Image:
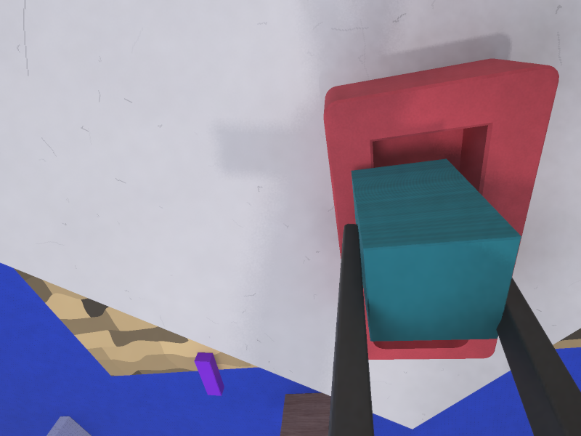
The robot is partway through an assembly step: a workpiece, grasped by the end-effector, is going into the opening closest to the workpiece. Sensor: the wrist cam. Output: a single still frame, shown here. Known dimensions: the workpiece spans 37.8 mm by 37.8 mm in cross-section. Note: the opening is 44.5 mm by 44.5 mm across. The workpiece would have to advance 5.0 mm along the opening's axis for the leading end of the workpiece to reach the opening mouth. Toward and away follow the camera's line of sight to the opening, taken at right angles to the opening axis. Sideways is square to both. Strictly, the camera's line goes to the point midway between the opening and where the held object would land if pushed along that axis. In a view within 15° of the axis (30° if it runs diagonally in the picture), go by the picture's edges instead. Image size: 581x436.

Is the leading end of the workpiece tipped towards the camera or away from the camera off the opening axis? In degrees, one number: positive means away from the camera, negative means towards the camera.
0
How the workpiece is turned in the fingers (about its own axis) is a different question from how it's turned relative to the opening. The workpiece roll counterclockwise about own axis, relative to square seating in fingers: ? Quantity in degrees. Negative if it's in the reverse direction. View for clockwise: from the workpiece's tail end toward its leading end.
11
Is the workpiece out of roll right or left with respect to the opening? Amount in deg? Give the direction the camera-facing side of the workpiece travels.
0 deg
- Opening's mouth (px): [426, 184]
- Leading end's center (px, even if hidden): [397, 204]
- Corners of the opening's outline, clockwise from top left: [372, 142], [489, 125], [475, 222], [376, 230]
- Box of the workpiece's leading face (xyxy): [352, 159, 444, 241]
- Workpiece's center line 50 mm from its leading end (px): [428, 281]
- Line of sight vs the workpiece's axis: 30 deg
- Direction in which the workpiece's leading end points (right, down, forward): [0.11, -0.51, 0.85]
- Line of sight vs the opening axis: 29 deg
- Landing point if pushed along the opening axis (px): [395, 199]
